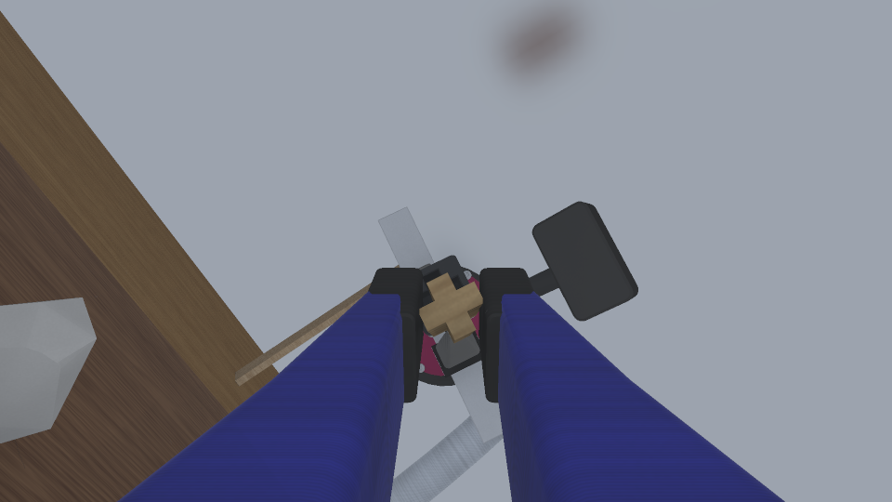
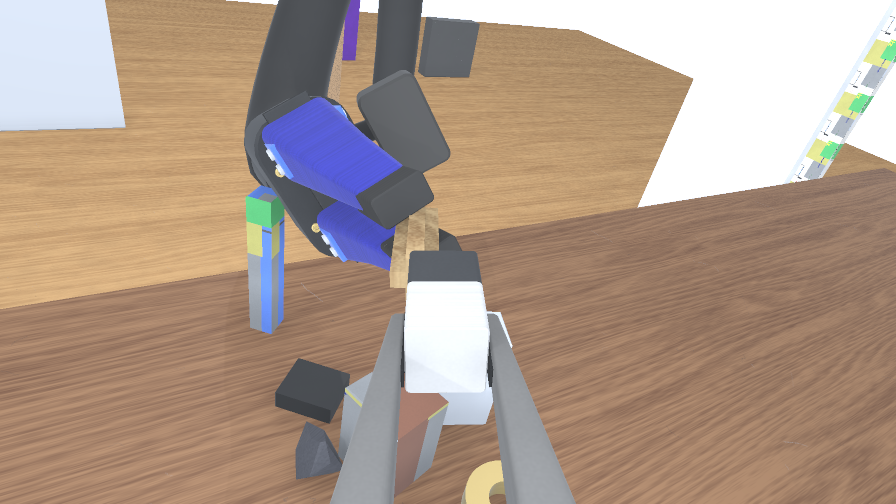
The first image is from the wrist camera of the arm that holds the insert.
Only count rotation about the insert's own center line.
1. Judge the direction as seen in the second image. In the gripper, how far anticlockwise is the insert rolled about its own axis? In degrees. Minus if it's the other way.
-27
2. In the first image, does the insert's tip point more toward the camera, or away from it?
Away
